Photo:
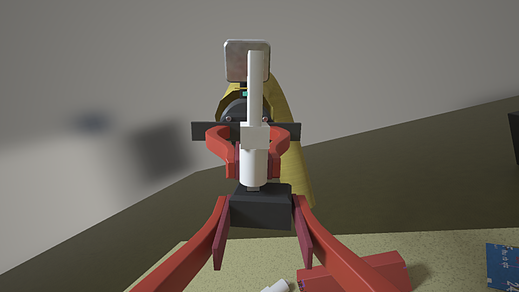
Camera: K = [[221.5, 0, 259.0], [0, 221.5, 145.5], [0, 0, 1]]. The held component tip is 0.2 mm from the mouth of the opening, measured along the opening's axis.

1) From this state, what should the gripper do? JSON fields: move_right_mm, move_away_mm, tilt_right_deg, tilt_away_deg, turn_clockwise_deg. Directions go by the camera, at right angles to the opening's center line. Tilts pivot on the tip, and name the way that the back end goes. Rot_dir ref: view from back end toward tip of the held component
{"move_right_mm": 0.0, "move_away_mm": 0.0, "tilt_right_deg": -2, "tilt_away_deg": 0, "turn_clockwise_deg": 12}
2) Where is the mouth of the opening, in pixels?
(253, 190)
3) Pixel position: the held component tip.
(253, 189)
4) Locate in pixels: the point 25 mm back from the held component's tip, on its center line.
(253, 140)
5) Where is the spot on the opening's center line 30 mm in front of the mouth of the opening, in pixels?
(251, 130)
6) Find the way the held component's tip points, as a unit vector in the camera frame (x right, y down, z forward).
[-0.02, 0.97, 0.24]
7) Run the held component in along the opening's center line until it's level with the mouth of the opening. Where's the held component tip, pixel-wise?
(253, 190)
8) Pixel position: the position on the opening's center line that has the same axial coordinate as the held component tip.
(253, 189)
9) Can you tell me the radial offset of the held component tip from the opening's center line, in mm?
0.0
